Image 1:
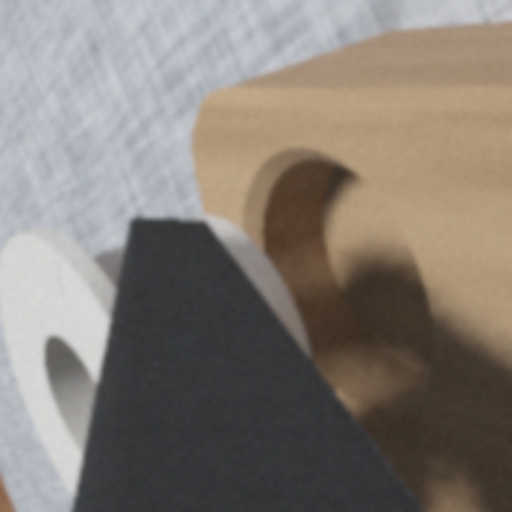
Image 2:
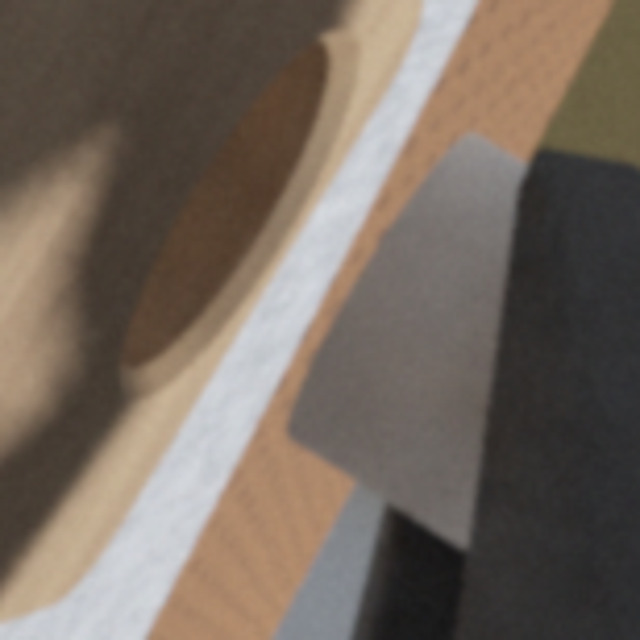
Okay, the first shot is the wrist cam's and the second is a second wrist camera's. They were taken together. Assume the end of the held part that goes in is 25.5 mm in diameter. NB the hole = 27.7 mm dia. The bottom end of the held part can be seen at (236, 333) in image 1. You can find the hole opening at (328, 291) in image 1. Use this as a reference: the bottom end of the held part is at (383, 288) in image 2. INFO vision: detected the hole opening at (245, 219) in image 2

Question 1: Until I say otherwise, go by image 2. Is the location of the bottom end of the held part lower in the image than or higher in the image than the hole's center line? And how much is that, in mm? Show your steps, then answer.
Leading end at (383, 288), hole at (245, 219)
Gap along the axis ≈ 11.3 mm
Pushed straight in, it lands at (250, 207)
Its miss has a component of 12.7 px up in the image
Scale that way ≈ 13.83 px/mm
Offset = 12.7 / 13.83 = 0.9 mm
Answer: 0.9 mm higher
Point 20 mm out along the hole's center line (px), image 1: (169, 360)
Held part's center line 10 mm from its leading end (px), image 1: (155, 368)
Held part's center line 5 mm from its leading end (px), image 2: (442, 324)
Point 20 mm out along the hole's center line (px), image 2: (480, 363)
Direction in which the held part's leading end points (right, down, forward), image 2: [-0.85, -0.52, 0.10]
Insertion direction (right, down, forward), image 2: [-0.85, -0.52, 0.10]
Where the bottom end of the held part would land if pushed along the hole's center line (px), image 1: (324, 295)
